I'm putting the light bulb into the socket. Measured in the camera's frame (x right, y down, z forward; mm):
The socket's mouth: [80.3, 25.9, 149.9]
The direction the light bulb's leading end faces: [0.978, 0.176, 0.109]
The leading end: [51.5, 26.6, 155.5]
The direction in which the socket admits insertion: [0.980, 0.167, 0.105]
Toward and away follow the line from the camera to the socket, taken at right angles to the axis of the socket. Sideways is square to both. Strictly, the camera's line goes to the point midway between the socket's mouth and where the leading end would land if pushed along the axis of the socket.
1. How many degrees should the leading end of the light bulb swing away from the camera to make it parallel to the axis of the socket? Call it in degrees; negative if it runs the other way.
-0.3
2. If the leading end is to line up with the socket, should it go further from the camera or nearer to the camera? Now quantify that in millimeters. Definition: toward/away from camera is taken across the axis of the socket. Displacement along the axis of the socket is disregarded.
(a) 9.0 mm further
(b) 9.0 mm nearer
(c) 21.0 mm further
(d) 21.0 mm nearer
b
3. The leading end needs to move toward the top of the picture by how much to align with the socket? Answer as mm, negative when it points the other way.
+4.6
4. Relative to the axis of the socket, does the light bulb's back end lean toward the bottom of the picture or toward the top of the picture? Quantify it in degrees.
0.5° up
